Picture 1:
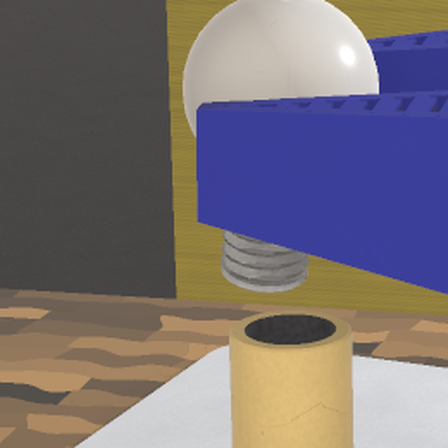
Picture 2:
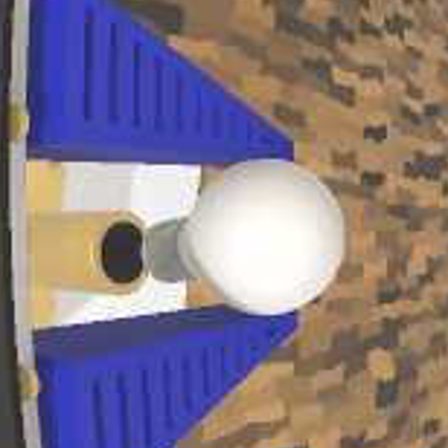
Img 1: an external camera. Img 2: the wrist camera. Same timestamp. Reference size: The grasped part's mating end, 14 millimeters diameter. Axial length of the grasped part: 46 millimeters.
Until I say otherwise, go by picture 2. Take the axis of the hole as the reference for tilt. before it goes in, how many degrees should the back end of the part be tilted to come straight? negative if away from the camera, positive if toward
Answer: -8°

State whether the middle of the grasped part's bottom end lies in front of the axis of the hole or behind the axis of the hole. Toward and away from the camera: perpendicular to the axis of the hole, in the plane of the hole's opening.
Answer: behind

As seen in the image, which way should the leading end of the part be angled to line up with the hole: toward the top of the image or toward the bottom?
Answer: top
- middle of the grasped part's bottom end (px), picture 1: (263, 274)
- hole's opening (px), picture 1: (290, 329)
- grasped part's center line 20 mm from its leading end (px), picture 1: (274, 158)
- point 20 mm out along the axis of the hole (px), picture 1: (287, 207)
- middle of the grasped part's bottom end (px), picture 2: (164, 252)
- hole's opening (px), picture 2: (124, 253)
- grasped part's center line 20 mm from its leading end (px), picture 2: (225, 243)
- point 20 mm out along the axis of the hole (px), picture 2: (189, 254)
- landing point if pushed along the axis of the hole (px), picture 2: (137, 251)
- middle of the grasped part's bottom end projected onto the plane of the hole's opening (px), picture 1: (265, 328)

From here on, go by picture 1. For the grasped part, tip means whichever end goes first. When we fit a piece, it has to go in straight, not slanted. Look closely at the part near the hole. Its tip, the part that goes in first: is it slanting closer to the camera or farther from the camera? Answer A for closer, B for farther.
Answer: B

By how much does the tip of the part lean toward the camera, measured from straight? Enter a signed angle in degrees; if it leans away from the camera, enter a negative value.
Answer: -8°

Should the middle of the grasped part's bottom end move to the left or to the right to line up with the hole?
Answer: right
